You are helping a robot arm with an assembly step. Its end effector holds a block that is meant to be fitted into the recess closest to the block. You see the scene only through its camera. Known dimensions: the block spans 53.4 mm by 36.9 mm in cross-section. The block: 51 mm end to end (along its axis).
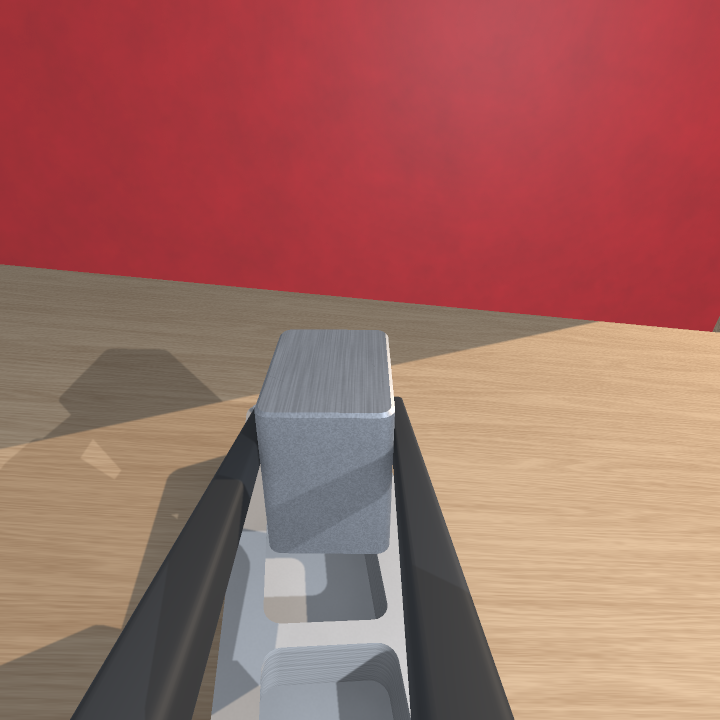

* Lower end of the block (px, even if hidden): [333, 493]
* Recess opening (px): [322, 550]
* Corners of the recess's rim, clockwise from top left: [267, 495], [365, 496], [390, 618], [262, 624]
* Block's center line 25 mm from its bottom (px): [331, 435]
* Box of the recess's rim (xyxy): [262, 495, 390, 624]
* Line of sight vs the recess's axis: 43°
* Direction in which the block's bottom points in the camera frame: [0.00, 0.88, 0.47]
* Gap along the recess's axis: 23.0 mm
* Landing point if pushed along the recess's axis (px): [327, 542]
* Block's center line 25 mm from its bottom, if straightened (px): [341, 434]

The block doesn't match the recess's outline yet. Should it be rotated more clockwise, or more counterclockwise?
It should be rotated more counterclockwise.

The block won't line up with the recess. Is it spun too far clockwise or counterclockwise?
It's spun 8° too far clockwise.

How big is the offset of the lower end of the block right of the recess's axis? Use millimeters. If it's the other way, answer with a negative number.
1.6

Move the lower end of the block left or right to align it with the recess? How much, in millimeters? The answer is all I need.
1.6 mm left

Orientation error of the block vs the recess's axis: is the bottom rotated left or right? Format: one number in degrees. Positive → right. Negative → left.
7

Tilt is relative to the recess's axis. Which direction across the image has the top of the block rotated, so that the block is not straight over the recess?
Left

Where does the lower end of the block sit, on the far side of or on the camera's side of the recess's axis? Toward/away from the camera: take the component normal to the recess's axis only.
Far side

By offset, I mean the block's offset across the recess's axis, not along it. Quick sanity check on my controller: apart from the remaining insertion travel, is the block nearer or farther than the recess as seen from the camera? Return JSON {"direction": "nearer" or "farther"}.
{"direction": "farther"}
